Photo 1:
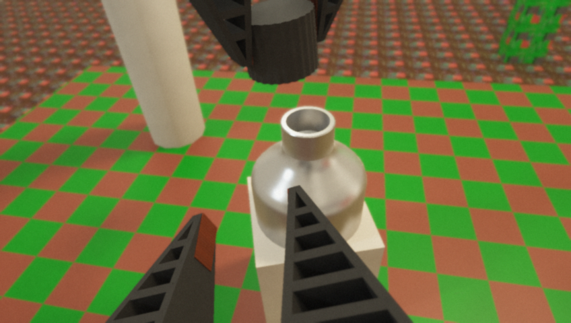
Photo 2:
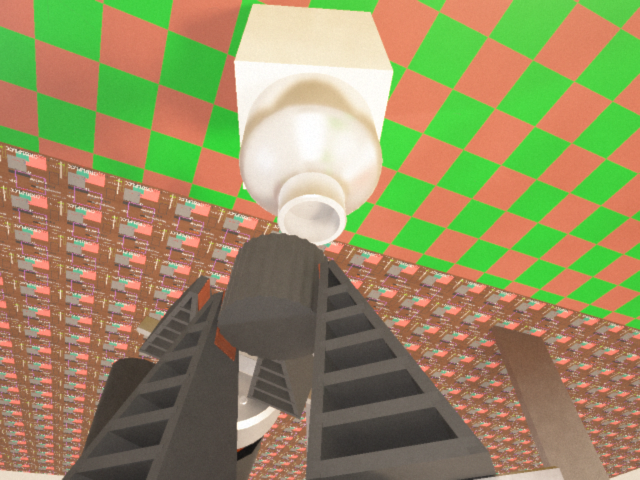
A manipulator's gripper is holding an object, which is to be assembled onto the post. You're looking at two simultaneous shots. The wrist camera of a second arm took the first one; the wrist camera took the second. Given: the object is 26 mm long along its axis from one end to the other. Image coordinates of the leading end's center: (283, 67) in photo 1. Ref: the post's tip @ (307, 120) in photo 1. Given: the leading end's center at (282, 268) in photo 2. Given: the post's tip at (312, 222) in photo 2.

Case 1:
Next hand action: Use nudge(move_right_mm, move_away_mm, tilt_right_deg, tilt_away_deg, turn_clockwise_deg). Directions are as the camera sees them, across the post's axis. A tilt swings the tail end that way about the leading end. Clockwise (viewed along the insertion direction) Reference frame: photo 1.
nudge(11.6, -2.6, 5, -1, 0)
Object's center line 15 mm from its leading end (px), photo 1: (278, 36)
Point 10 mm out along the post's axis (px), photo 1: (307, 104)
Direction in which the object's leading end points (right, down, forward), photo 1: [0.13, 0.75, 0.64]
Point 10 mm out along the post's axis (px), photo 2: (312, 239)
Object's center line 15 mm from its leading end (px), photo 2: (277, 301)
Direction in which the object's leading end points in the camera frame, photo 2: [0.06, -0.67, 0.74]
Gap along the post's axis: 29.5 mm
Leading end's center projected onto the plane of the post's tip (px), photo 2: (285, 213)
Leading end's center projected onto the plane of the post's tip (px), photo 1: (286, 118)

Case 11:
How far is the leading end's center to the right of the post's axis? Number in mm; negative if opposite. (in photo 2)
-10.9

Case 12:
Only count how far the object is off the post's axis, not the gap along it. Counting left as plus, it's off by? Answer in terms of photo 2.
10.9 mm
